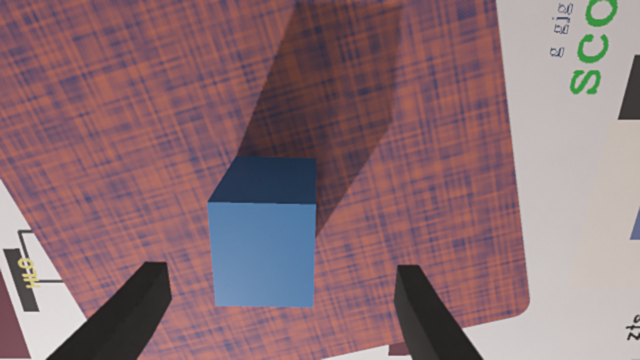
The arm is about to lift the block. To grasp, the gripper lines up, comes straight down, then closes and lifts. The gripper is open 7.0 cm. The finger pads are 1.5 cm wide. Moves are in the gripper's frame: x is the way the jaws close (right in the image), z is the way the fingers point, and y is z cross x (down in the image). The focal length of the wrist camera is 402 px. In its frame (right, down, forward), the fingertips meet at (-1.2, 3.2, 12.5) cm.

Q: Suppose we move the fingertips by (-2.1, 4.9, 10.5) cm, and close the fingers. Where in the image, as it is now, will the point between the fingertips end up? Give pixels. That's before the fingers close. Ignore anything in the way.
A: (263, 246)

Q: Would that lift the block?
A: Yes.

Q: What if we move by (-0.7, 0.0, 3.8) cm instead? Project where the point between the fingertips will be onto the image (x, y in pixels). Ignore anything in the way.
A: (272, 225)
